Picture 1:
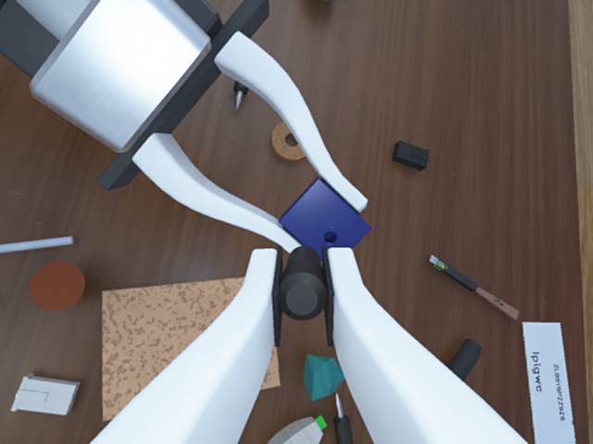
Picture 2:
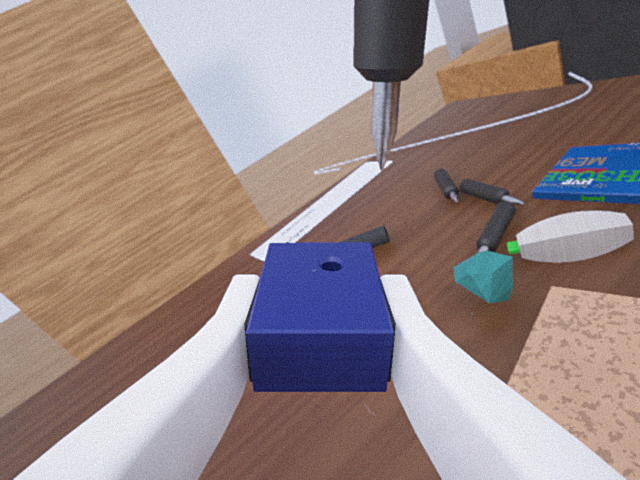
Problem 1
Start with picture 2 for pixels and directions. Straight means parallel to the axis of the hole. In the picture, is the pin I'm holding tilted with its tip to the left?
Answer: No

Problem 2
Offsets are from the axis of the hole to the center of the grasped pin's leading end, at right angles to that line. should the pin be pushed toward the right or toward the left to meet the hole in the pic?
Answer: toward the left

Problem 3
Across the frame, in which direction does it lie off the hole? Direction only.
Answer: right

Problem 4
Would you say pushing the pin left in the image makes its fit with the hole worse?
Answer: No

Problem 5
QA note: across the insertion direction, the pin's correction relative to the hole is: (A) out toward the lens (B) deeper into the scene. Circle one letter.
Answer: B

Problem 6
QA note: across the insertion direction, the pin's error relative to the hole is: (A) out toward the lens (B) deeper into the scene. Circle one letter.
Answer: A

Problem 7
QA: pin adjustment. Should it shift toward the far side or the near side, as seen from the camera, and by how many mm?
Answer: Far side, 7.4 mm

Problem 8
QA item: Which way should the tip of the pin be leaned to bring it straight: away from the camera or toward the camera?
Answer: The tip should be leaned 3° toward the camera.

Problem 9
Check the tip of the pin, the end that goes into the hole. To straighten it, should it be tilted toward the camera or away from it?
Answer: Toward the camera

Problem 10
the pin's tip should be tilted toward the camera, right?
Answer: yes
